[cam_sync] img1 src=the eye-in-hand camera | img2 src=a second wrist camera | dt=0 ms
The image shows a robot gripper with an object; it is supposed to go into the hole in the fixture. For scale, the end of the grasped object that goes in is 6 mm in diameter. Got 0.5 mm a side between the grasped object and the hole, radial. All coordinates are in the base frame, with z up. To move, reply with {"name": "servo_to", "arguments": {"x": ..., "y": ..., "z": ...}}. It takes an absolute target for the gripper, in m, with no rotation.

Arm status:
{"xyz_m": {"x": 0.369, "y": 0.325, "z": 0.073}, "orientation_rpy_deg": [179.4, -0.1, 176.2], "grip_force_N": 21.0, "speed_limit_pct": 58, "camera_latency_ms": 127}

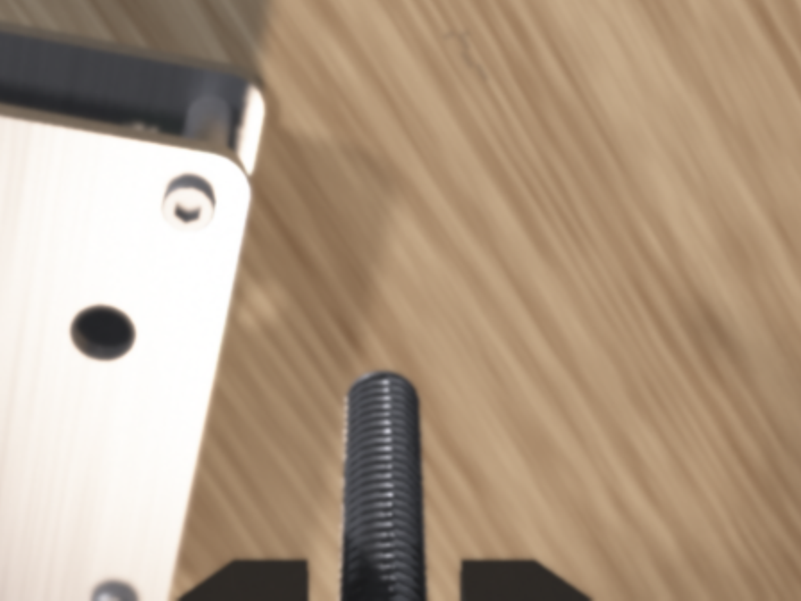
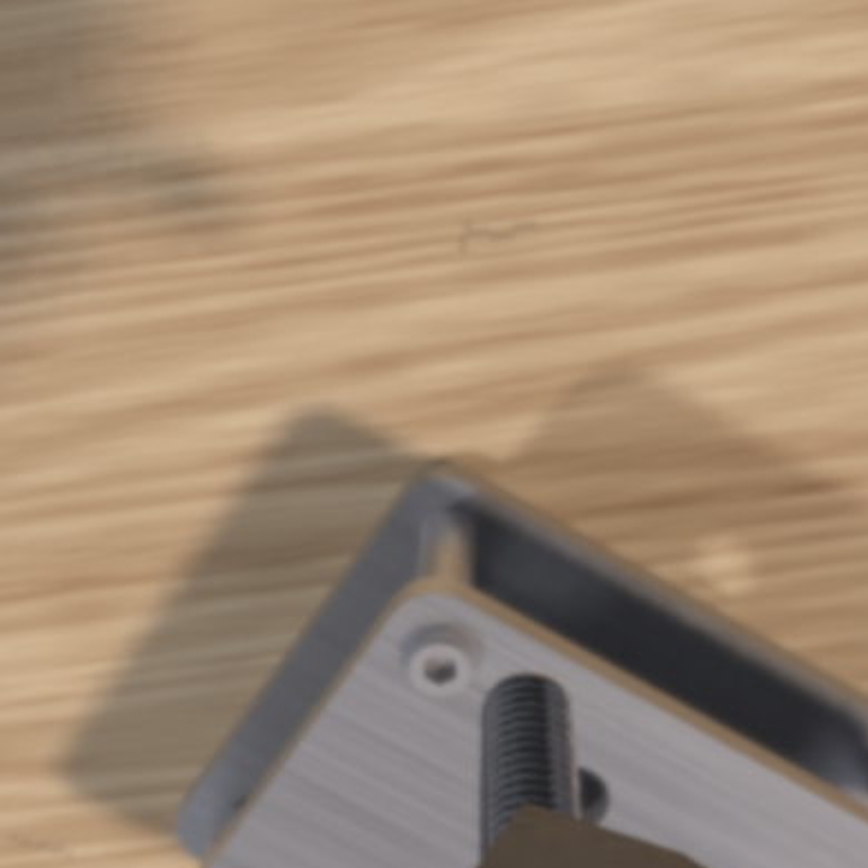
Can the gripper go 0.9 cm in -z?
{"name": "servo_to", "arguments": {"x": 0.369, "y": 0.325, "z": 0.064}}
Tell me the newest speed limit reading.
58%
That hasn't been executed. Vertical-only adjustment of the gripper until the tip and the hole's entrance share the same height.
{"name": "servo_to", "arguments": {"x": 0.369, "y": 0.325, "z": 0.042}}
